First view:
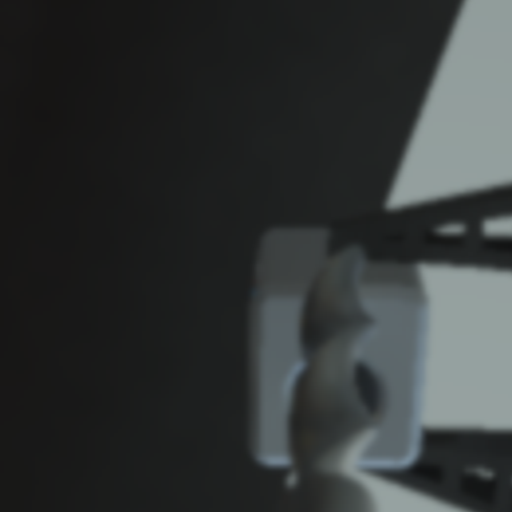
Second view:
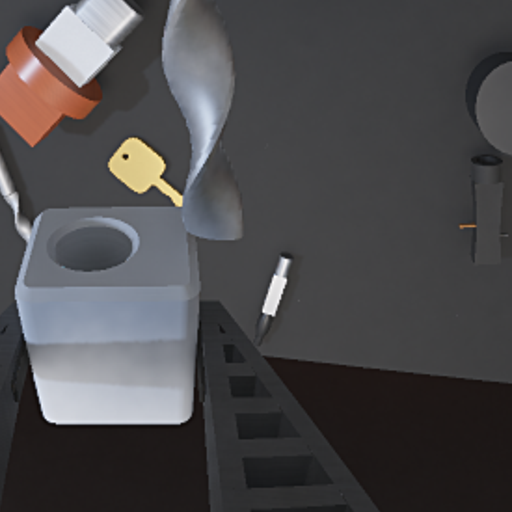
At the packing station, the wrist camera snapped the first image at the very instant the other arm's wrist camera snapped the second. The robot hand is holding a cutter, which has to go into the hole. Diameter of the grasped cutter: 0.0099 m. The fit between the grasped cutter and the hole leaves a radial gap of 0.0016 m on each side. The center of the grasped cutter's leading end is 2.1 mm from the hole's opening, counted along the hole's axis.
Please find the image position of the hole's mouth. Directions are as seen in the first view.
(335, 399)
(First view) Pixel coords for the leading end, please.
(342, 274)
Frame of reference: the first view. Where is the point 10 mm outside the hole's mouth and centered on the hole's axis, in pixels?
(336, 427)
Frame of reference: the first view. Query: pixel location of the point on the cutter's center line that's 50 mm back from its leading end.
(329, 473)
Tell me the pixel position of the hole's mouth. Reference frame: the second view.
(92, 242)
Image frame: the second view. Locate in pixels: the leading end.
(214, 231)
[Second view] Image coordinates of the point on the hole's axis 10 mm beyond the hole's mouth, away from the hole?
(87, 189)
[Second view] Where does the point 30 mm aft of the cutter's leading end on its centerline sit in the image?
(197, 49)
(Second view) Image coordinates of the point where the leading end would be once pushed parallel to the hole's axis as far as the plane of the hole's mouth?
(213, 242)
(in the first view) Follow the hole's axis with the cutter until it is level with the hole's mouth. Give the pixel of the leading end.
(341, 269)
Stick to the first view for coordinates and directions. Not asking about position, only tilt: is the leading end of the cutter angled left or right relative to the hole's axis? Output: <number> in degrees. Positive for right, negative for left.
+3
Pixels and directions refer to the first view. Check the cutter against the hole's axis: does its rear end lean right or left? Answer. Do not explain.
Left
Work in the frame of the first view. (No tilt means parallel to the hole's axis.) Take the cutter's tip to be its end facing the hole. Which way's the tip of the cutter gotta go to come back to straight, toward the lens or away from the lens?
Away
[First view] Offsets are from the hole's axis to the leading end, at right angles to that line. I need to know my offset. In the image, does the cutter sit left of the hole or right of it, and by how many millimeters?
Right of it, 1.8 mm
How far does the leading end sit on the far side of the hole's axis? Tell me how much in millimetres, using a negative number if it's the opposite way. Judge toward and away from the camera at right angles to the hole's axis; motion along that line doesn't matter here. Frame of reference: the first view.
-19.6
